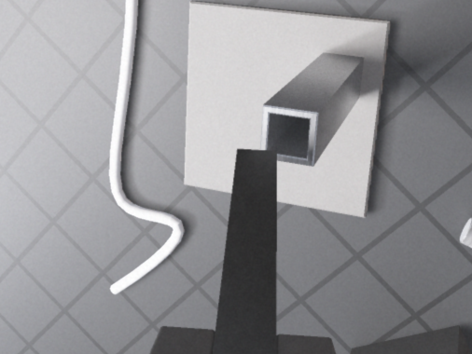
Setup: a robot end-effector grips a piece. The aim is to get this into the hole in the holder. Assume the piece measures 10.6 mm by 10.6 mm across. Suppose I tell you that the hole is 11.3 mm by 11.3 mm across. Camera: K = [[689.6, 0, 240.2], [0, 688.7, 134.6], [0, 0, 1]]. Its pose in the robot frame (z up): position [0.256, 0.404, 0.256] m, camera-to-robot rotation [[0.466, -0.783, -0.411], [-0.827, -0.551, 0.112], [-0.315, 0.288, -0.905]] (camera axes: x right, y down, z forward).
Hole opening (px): (287, 136)
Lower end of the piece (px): (255, 166)
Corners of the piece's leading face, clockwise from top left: (236, 148), (277, 150), (274, 185), (235, 182)
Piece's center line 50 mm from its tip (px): (248, 286)
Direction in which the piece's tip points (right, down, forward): [0.05, -0.44, 0.90]
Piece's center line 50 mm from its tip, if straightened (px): (182, 249)
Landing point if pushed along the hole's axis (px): (264, 157)

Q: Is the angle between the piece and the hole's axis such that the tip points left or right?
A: Left

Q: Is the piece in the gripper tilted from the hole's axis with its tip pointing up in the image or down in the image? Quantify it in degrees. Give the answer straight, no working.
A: Up, 8.3°

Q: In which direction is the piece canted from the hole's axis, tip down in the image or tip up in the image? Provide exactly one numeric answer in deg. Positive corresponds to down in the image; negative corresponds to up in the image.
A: -8.3

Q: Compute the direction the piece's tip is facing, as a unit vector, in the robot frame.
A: [0.00, 0.30, -0.95]

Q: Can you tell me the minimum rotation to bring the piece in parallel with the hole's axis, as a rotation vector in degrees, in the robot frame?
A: [-18, 0, 0]

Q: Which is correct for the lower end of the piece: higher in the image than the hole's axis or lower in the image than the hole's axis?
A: Lower

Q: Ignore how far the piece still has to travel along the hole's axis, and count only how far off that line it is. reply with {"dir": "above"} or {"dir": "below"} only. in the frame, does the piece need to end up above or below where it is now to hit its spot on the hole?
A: {"dir": "above"}

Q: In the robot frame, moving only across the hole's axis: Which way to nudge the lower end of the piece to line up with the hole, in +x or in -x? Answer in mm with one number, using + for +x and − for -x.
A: 9.2

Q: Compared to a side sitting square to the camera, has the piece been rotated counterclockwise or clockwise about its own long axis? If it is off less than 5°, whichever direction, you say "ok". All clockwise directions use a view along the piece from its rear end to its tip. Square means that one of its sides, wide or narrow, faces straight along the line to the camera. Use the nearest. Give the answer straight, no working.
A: ok

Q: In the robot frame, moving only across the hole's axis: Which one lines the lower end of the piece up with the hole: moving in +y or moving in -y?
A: -y
